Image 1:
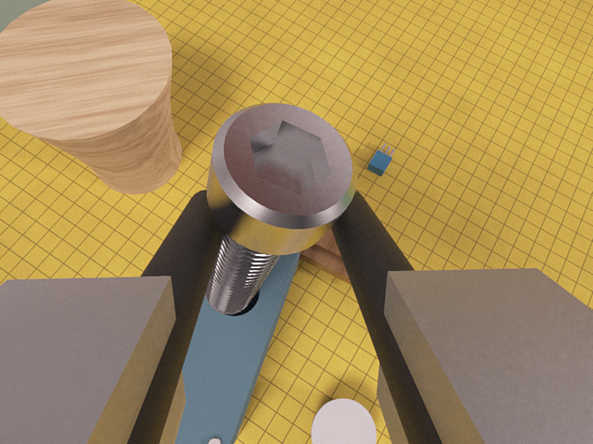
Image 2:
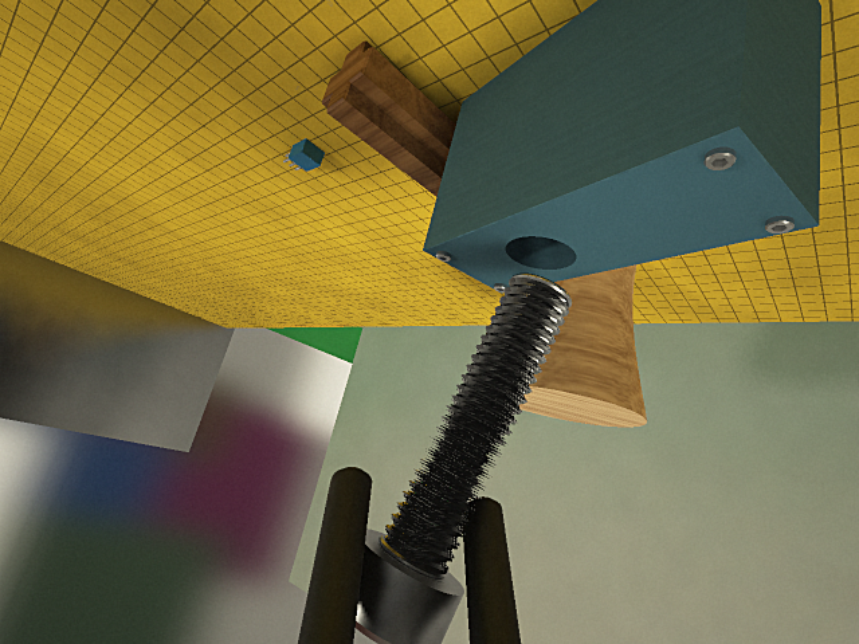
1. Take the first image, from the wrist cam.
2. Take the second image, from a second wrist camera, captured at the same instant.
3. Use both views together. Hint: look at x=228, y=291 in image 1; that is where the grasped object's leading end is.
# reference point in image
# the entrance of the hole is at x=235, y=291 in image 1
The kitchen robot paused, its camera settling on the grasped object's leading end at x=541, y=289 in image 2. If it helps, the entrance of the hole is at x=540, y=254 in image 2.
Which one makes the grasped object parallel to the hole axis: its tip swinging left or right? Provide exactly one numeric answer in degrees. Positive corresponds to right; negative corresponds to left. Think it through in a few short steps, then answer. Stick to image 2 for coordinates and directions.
Tip at x=541, y=289
50 mm back along its center line: x=467, y=444
If it were straight, that would be at x=510, y=460
The difference has a component of 45.4 px left
At about 3.75 px/mm, that's 45.4 / 3.75 = 12.1 mm
Its tail end leans asin(12.1 / 50) = 14° that way, so its tip points right
=> -14

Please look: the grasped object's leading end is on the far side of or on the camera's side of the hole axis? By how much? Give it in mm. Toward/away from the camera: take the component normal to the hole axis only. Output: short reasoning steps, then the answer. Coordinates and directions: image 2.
Tip at x=541, y=289, hole at x=540, y=254
Gap along the axis ≈ 12.1 mm
Pushed straight in, it lands at x=548, y=253
Its miss has a component of 1.8 px towards the camera
Scale that way ≈ 1.5 px/mm
Offset = 1.8 / 1.5 = 1.2 mm
=> camera's side, 1.2 mm

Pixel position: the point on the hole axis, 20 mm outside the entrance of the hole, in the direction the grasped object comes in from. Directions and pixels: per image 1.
x=231, y=282

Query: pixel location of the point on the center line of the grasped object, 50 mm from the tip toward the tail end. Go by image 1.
x=249, y=245

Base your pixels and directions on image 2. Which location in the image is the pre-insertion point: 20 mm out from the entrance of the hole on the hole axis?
x=528, y=314

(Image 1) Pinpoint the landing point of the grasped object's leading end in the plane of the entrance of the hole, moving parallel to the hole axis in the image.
x=231, y=296

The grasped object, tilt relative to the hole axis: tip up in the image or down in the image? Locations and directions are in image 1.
down

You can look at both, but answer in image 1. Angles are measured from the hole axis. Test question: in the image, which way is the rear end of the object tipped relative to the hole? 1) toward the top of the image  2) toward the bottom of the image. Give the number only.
1
